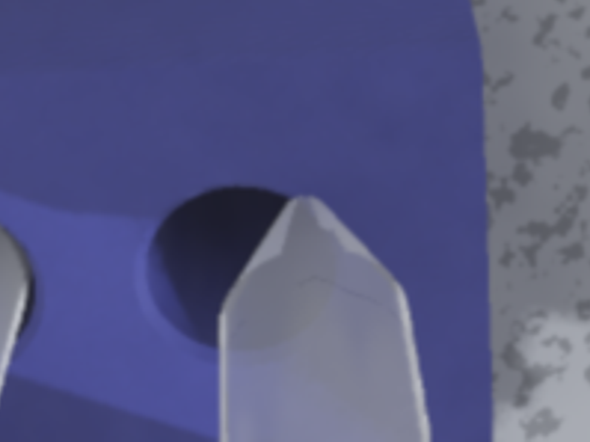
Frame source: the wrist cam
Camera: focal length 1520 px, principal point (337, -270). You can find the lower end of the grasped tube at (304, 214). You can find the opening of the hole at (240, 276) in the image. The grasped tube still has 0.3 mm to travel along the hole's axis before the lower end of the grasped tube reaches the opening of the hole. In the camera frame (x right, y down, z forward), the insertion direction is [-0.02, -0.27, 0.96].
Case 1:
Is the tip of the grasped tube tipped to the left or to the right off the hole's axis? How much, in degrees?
left, 3°

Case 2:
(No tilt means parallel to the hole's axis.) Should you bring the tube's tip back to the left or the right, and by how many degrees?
The right, 3°

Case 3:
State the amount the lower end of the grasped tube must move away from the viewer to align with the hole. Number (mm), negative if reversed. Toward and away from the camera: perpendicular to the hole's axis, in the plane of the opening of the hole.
6.4

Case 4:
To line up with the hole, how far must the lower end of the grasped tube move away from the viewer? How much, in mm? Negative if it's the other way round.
6.4

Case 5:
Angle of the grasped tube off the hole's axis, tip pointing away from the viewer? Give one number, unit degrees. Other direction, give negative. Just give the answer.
-5

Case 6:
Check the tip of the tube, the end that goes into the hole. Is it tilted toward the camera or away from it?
Toward the camera

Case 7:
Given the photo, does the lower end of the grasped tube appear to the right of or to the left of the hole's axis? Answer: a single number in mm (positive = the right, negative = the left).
5.3

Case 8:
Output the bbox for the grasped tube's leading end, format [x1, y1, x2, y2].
[283, 196, 326, 231]

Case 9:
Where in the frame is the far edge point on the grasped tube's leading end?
(304, 231)

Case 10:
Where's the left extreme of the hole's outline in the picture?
(144, 274)

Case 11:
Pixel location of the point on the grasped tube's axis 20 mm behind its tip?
(321, 395)

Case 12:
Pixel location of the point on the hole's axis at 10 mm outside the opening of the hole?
(235, 354)

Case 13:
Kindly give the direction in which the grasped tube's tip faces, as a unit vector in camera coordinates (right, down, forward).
[-0.08, -0.35, 0.93]

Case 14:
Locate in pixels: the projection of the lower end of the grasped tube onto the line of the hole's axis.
(240, 278)

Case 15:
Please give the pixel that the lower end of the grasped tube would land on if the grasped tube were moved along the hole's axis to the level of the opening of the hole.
(304, 211)
